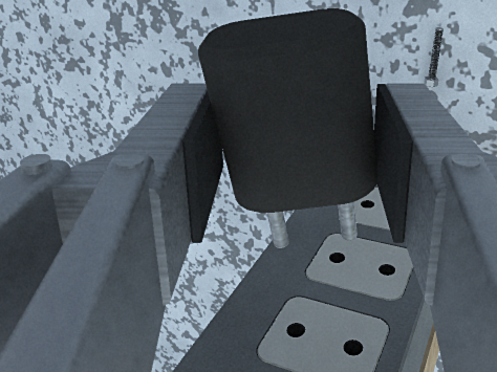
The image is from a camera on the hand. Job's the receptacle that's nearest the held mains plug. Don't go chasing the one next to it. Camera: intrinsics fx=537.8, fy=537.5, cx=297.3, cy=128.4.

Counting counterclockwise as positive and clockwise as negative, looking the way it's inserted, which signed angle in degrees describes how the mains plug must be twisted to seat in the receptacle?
-24°

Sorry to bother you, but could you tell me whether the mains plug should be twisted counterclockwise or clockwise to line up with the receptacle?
Clockwise

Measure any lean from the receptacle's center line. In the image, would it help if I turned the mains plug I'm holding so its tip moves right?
No

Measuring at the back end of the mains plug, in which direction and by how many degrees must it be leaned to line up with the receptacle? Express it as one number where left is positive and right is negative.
-5°

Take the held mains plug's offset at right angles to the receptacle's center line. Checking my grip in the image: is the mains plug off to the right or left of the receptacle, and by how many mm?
Left, 0.9 mm

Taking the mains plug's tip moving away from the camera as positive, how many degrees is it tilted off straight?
5°

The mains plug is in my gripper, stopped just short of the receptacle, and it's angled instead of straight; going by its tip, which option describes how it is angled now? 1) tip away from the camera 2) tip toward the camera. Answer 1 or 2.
1

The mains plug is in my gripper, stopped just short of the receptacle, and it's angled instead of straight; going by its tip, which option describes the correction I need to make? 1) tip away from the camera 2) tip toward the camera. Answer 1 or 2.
2
